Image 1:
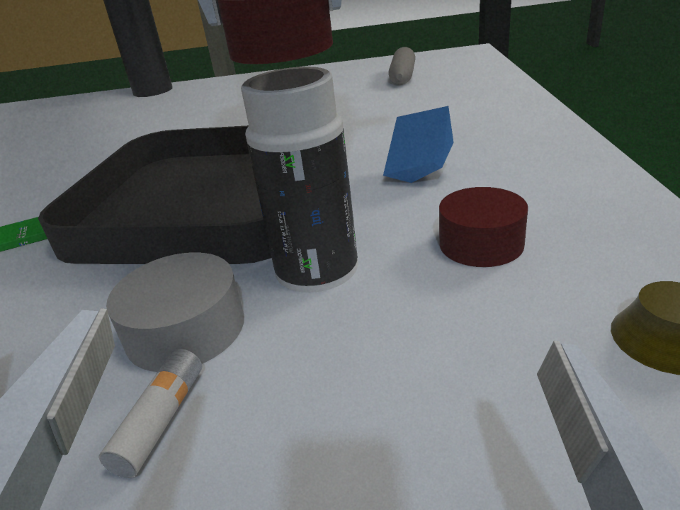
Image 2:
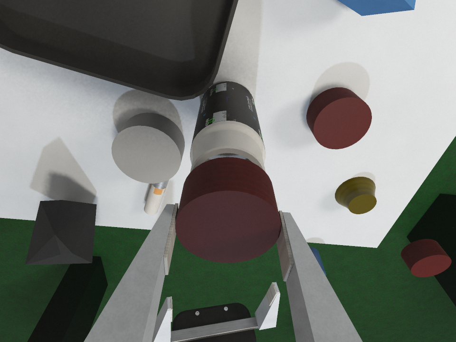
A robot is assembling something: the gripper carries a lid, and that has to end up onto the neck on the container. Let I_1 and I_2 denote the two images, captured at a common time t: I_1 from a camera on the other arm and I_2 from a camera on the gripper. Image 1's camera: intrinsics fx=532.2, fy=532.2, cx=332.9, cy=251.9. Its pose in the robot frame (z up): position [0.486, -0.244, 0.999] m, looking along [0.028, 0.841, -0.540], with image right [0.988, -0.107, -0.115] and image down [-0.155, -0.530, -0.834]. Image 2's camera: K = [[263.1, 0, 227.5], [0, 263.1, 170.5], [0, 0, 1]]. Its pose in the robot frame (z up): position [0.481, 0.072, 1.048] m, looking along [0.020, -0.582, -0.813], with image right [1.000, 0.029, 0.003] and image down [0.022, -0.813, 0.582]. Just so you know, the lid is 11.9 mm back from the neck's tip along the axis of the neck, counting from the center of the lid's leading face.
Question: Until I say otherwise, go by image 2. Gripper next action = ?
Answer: It's lined up and straight, so push it straight on.
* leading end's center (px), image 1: (281, 49)
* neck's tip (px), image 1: (286, 78)
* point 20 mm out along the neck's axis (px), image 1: (278, 29)
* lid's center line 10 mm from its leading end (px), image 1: (277, 24)
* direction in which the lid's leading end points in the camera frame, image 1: [0.12, 0.83, 0.54]
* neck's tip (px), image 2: (227, 179)
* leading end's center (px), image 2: (228, 194)
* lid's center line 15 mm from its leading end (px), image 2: (228, 217)
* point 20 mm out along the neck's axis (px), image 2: (228, 206)
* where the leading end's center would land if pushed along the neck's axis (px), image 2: (227, 179)
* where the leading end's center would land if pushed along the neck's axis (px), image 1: (286, 78)
